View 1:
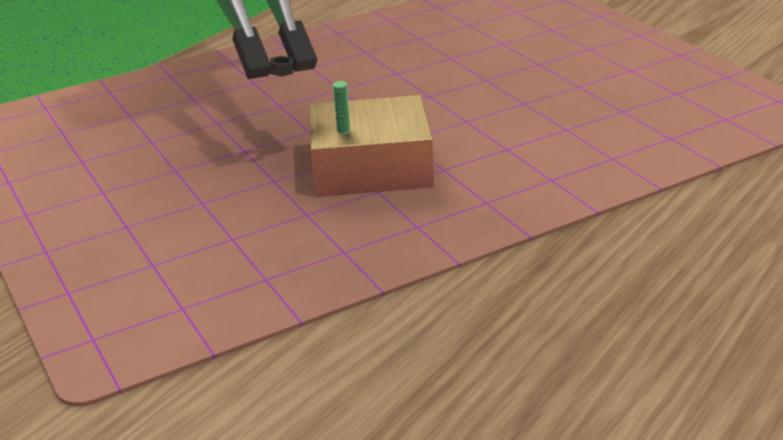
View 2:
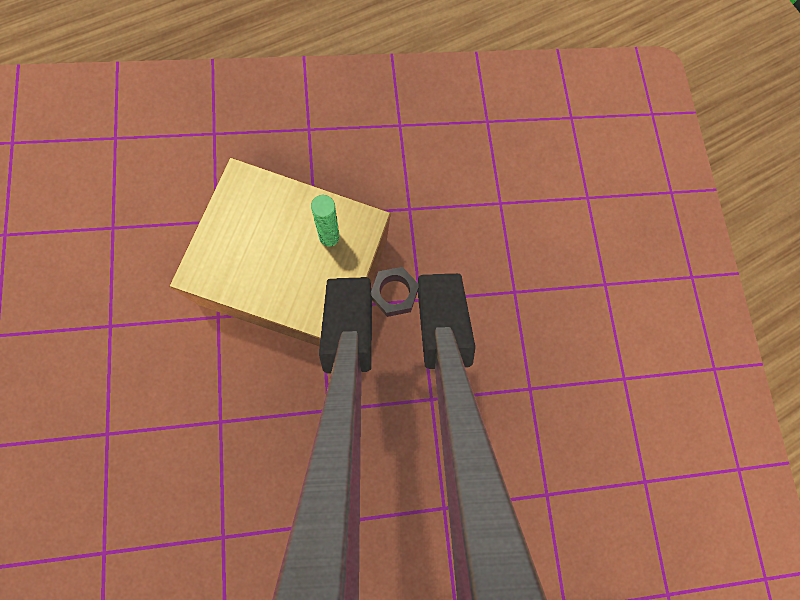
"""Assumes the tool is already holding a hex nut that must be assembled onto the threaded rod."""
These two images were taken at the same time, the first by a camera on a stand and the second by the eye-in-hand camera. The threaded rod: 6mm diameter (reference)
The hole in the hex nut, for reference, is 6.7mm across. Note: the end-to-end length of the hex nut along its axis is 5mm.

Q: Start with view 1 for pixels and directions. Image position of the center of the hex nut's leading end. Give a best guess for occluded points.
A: (281, 71)
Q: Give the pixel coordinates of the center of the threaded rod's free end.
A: (339, 84)
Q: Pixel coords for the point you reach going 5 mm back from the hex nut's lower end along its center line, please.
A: (281, 60)
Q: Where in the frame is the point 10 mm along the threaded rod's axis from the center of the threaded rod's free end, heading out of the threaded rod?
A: (338, 61)
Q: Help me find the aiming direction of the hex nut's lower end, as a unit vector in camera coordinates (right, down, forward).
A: [-0.02, 0.86, 0.51]
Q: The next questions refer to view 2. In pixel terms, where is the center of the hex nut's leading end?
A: (394, 294)
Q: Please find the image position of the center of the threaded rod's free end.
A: (322, 205)
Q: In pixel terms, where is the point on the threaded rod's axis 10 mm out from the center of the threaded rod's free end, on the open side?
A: (319, 186)
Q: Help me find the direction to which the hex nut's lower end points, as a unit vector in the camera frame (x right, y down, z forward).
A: [0.00, 0.21, 0.98]
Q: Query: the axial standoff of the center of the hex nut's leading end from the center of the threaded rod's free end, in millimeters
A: 1
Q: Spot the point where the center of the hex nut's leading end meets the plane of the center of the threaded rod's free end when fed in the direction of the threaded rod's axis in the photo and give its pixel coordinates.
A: (394, 295)
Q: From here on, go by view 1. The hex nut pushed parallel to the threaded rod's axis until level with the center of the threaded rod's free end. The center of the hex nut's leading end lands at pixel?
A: (281, 73)
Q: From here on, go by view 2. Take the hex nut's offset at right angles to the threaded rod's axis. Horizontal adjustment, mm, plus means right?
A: -16 mm
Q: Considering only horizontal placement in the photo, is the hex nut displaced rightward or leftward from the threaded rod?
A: It's displaced rightward.
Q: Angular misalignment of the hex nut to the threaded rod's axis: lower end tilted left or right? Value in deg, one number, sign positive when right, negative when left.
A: 4
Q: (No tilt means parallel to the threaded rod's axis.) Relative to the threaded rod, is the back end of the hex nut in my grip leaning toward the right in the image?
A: No
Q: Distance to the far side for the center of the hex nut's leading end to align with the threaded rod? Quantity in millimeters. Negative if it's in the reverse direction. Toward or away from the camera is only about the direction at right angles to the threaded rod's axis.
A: 23
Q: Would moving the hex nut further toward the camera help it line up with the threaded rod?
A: No
